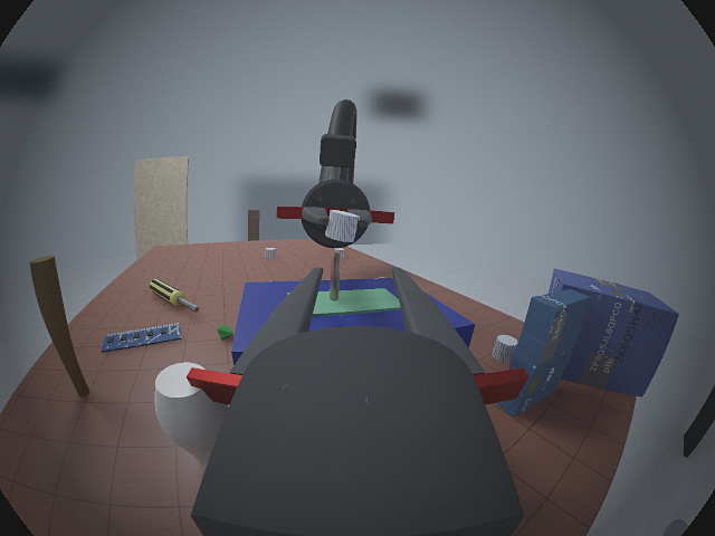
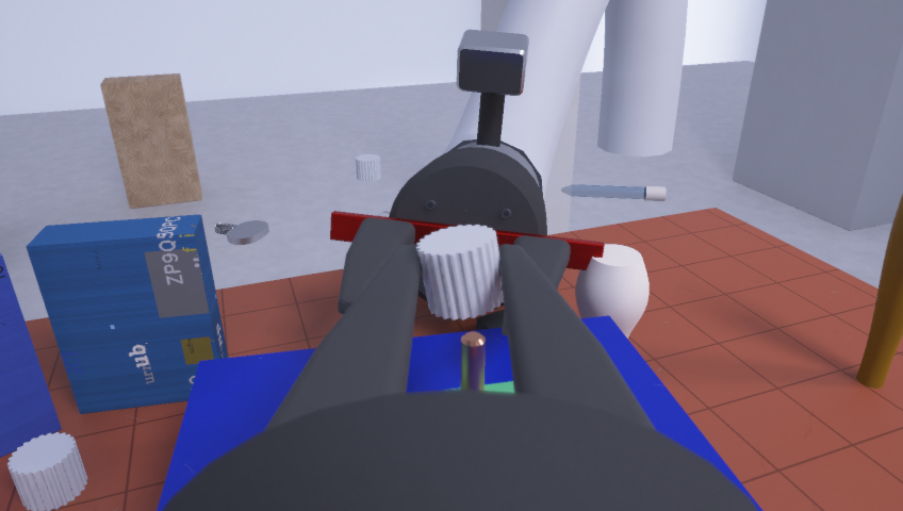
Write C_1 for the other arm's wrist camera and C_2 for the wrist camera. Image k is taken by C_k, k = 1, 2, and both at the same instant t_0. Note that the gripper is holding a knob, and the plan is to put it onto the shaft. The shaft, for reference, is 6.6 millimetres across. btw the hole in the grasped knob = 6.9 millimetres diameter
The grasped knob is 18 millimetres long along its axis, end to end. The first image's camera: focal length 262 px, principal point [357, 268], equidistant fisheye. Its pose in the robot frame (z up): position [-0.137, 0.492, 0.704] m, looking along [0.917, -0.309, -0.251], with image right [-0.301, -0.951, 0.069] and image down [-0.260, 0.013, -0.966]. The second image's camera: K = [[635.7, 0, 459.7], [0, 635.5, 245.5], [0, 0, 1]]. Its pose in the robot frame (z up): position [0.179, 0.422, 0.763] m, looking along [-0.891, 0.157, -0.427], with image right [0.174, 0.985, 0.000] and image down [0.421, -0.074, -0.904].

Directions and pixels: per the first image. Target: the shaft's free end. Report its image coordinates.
[336, 253]
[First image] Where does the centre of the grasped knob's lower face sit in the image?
[339, 237]
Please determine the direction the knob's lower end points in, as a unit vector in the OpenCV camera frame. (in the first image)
[-0.24, 0.93, 0.29]
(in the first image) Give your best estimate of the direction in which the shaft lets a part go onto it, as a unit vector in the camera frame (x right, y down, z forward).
[-0.07, 0.97, 0.25]
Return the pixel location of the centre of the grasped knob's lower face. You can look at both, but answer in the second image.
[467, 300]
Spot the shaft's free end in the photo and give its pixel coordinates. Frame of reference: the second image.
[473, 336]
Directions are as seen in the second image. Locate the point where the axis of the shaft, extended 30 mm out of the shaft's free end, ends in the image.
[474, 234]
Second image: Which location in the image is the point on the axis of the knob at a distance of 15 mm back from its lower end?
[457, 248]
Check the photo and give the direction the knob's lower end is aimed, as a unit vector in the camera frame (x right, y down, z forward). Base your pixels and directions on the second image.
[0.16, 0.92, 0.36]
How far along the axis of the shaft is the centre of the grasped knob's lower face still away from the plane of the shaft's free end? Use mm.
11 mm
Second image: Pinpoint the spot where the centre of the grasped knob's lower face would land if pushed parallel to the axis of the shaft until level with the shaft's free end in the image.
[466, 336]
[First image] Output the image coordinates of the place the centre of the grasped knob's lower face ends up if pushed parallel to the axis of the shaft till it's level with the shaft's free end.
[338, 253]
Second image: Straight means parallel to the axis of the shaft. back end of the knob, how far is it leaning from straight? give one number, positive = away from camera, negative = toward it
+3.7°
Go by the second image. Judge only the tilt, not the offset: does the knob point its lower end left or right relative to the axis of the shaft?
Right
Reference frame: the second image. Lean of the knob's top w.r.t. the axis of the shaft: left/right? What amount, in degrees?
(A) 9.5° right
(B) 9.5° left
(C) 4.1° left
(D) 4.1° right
B
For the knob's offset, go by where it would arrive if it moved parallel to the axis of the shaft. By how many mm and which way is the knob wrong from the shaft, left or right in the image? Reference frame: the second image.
2 mm left
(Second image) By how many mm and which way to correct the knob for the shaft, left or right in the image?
2 mm right
